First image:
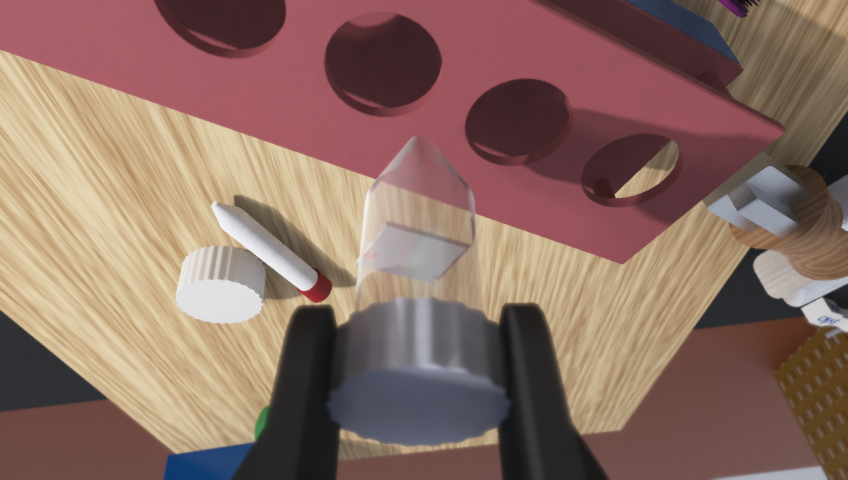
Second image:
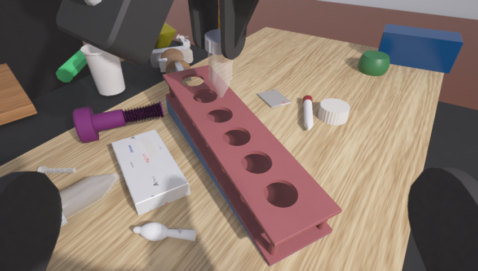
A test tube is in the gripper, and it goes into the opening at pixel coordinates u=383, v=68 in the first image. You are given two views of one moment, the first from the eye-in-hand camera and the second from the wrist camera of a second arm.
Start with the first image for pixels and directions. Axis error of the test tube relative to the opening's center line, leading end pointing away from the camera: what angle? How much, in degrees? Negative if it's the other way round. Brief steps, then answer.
If it were straight, the test tube would be seen about 39° from end-on
It's seen about 38° from end-on
Its tail end leans 39 - 38 = 1° nearer to the camera, so its leading end points further from the camera
=> +1
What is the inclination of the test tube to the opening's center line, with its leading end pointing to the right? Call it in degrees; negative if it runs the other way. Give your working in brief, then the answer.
Leading end at x=420, y=144
30 mm back along its center line: x=419, y=278
If it were straight, that would be at x=421, y=280
The difference has a component of 2.0 px to the left
At about 7.04 px/mm, that's 2.0 / 7.04 = 0.3 mm
Its tail end leans asin(0.3 / 30) = 1° that way, so its leading end points to the right
=> +1
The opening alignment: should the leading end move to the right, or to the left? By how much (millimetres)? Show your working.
Leading end at x=420, y=144, opening at x=383, y=68
Gap along the axis ≈ 9.5 mm
Pushed straight in, it lands at x=420, y=112
Its miss has a component of 37.5 px to the right
Scale that way ≈ 5.48 px/mm
Offset = 37.5 / 5.48 = 6.8 mm
=> 6.8 mm left
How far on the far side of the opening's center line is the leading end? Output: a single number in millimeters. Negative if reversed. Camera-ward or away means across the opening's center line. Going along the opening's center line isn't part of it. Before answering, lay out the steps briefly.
The first image: leading end at x=420, y=144, opening at x=383, y=68
The second image: leading end at x=220, y=96, opening at x=219, y=114
Let g be the gap along the axis, d the offset away from the first image's camera, and s the offset to the right in the first image
s ≈ 6.8 mm
In the first image it looks 12.3 mm out along the axis: 0.53 g + 0.85 d - 0.05 s = 12.3
In the second image it looks 14.4 mm out along the axis: 0.79 g + 0.46 d + 0.4 s = 14.4
Solving: g = 9.6 mm, d = 8.9 mm
=> +8.9
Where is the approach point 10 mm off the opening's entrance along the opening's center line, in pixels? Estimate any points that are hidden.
x=381, y=102
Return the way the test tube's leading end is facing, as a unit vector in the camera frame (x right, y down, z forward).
[0.00, -0.74, 0.67]
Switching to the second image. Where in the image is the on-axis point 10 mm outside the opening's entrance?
x=219, y=103
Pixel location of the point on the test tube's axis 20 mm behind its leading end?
x=220, y=74
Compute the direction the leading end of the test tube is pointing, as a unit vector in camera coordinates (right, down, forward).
[-0.04, 0.73, 0.68]
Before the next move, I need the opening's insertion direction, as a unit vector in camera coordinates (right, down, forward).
[-0.04, 0.75, 0.67]
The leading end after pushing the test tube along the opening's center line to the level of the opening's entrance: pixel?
x=220, y=105
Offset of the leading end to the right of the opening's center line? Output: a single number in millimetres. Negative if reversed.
+0.7
